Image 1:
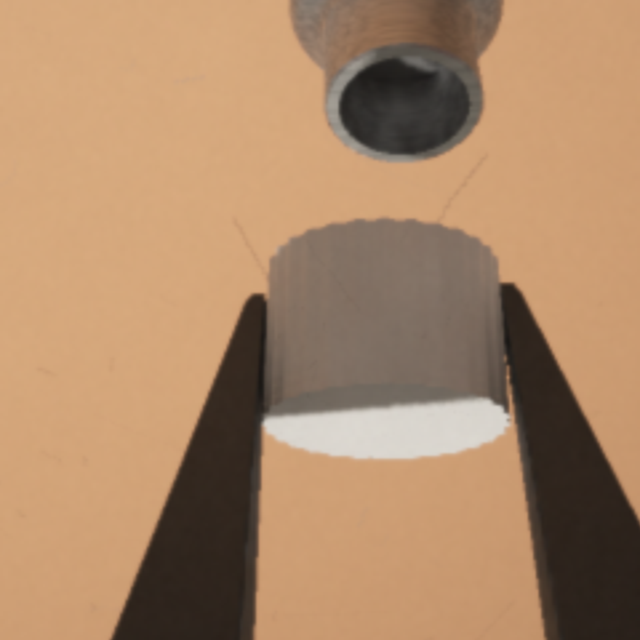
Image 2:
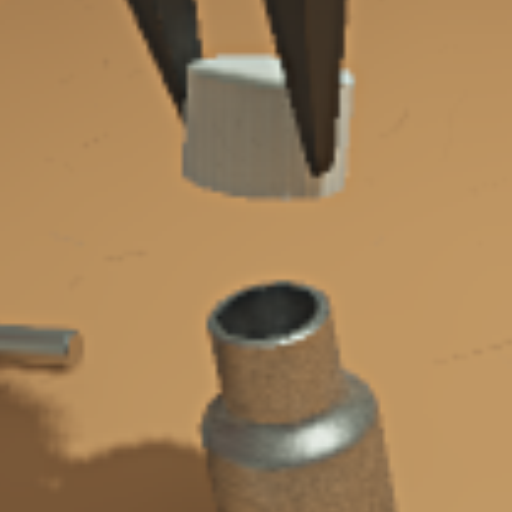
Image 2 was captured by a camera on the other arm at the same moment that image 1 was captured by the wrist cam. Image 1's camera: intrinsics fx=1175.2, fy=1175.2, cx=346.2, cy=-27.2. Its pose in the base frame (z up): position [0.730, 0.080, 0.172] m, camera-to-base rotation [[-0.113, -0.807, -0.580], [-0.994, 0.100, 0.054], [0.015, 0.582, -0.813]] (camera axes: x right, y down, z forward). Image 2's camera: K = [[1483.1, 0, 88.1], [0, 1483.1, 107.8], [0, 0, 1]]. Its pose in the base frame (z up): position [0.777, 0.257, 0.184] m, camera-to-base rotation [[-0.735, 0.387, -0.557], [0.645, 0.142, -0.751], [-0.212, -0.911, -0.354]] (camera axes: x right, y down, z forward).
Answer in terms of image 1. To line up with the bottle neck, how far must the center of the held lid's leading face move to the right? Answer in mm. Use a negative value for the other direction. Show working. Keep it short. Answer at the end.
Leading end at (383, 268), bottle neck at (404, 107)
Gap along the axis ≈ 27.4 mm
Pushed straight on, it lands at (375, 116)
Its miss has a component of 29.0 px to the left
Scale that way ≈ 7.11 px/mm
Offset = 29.0 / 7.11 = 4.1 mm
=> 4.1

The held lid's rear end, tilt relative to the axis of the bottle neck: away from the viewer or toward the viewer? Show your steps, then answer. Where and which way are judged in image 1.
If it were straight, the held lid would be seen about 50° from end-on
It's seen about 67° from end-on
Its rear end leans 67 - 50 = 17° away from the viewer, so its leading end points toward the viewer
=> away
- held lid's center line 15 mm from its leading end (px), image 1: (385, 392)
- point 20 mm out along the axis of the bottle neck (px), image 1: (412, 214)
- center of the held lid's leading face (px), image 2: (263, 177)
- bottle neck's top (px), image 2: (267, 311)
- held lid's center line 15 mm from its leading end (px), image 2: (269, 92)
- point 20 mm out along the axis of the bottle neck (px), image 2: (248, 213)
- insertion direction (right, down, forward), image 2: [0.21, 0.91, 0.35]
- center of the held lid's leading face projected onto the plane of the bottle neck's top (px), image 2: (289, 314)
